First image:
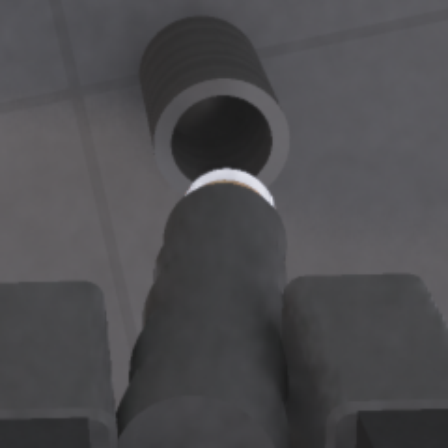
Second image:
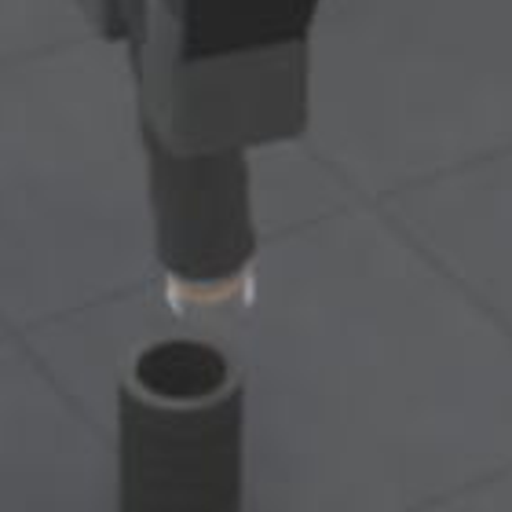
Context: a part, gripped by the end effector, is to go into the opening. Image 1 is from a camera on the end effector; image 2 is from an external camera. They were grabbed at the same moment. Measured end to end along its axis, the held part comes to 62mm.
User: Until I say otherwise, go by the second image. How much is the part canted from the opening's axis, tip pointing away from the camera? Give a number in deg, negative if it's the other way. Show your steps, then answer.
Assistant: Tip at (215, 321)
20 mm back along its center line: (201, 208)
If it were straight, that would be at (218, 182)
The difference has a component of 22.0 px closer to the camera
At about 5.24 px/mm, that's 22.0 / 5.24 = 4.2 mm
Its back end leans asin(4.2 / 20) = 12° that way, so its tip points farther from the camera
Answer: 12
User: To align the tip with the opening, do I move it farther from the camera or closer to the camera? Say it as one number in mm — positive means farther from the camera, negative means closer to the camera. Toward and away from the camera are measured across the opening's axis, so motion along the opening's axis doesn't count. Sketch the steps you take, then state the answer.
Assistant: The second image: tip at (215, 321), opening at (181, 369)
The first image: tip at (229, 201), opening at (221, 142)
Let g be the gap along the axis, d the offset away from the second image's camera, and s the offset to the right in the second image
s ≈ 3.8 mm
In the second image it looks 5.5 mm out along the axis: 0.78 g + 0.63 d = 5.5
In the first image it looks -1.1 mm across the axis (right is positive): 0.79 d - 0.62 s = -1.1
Solving: g = 5.8 mm, d = 1.6 mm
Answer: -1.6
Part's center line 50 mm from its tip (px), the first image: (206, 399)
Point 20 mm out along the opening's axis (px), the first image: (248, 226)
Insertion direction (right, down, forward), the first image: [-0.01, -0.25, 0.97]
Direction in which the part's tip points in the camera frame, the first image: [0.15, -0.09, 0.98]
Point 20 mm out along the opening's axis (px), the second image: (183, 231)
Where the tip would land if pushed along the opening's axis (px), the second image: (214, 360)
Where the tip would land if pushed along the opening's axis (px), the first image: (222, 178)
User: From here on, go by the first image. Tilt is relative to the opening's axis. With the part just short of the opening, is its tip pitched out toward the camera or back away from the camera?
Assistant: Back away from the camera
